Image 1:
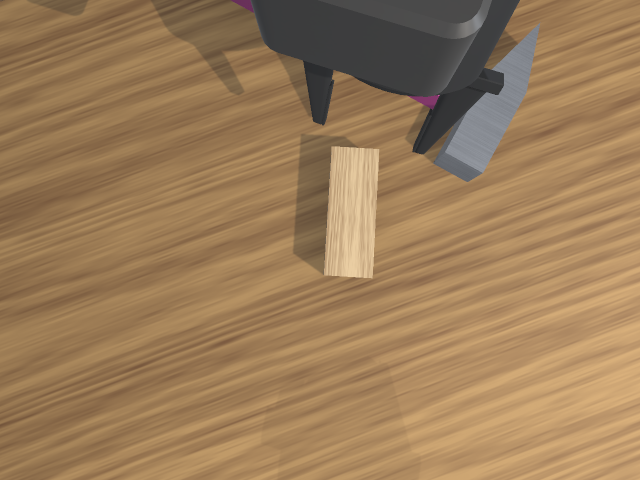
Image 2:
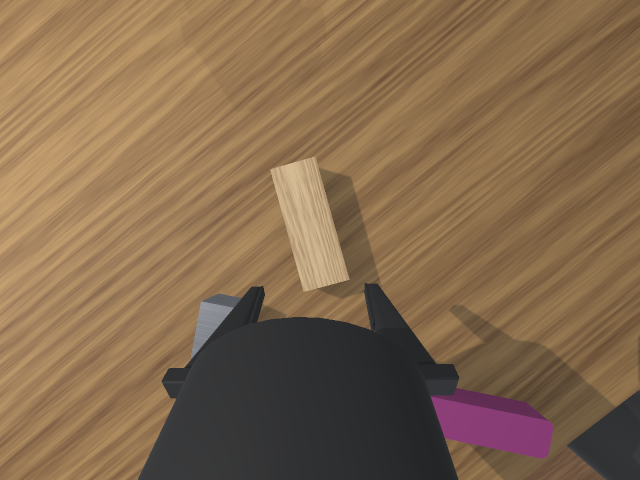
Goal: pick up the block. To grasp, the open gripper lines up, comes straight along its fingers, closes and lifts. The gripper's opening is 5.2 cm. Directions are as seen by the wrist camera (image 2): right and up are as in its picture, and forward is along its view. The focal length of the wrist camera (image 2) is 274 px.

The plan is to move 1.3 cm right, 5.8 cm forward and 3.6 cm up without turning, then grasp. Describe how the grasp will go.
A finger hits the block on the way in.

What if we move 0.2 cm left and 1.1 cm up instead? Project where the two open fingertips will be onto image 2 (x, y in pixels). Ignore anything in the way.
(261, 270) and (361, 267)

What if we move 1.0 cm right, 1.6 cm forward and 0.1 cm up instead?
(286, 283) and (376, 281)

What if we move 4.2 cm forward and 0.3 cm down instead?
(276, 283) and (354, 281)

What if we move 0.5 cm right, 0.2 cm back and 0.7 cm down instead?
(273, 304) and (375, 302)
